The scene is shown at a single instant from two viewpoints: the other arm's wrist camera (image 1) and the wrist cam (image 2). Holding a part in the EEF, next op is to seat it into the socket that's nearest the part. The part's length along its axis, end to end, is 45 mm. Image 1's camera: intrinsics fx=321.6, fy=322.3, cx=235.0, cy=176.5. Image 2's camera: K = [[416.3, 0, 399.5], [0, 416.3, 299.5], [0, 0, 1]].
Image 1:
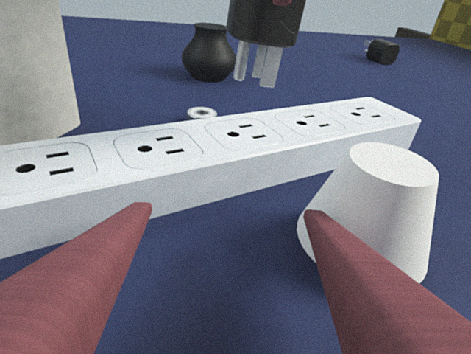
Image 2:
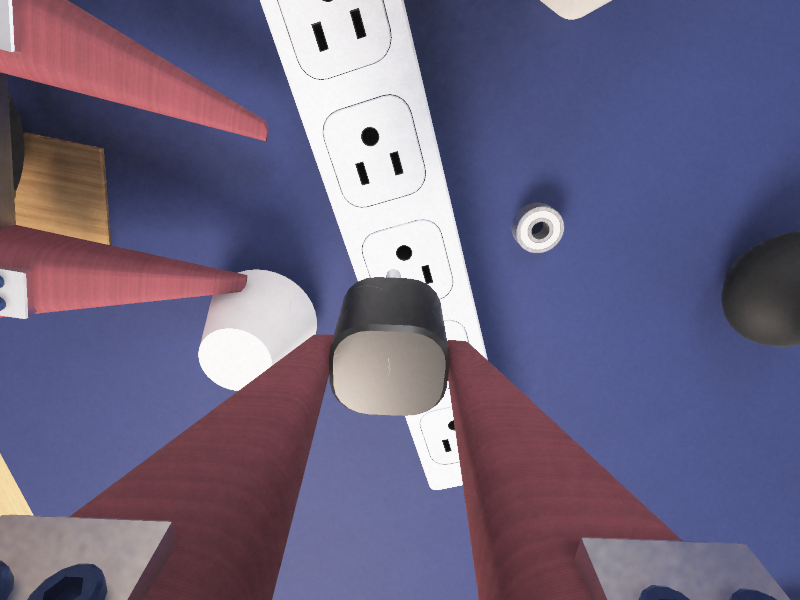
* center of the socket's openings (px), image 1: [243, 132]
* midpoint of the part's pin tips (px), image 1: [251, 80]
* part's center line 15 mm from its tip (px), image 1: [258, 44]
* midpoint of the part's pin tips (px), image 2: [392, 291]
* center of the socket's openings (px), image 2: [408, 266]
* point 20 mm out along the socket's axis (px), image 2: [408, 285]
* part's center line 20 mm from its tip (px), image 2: [391, 322]
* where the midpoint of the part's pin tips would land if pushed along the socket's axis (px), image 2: [394, 264]
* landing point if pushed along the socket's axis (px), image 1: [244, 137]

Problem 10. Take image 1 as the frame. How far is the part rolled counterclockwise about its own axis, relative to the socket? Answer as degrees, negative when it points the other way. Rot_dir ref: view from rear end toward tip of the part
-19

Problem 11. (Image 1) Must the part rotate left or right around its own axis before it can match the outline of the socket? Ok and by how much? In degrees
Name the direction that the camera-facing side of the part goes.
19° right

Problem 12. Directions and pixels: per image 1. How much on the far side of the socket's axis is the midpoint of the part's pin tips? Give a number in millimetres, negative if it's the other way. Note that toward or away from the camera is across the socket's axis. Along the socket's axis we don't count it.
-5

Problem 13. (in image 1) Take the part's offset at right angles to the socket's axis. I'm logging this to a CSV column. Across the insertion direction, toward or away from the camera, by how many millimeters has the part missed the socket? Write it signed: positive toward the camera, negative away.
5
